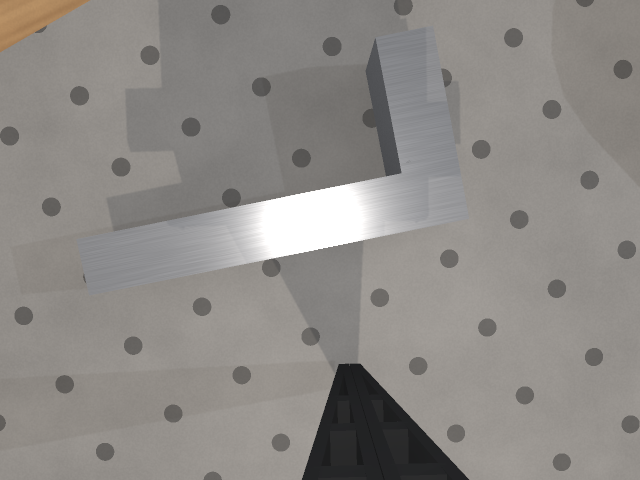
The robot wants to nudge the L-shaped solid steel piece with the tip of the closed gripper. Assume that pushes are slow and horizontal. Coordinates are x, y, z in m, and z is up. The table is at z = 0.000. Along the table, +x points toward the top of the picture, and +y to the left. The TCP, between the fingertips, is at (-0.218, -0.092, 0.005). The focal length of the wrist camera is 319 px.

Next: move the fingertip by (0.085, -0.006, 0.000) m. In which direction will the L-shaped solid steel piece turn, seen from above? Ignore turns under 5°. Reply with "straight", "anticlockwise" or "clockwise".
anticlockwise
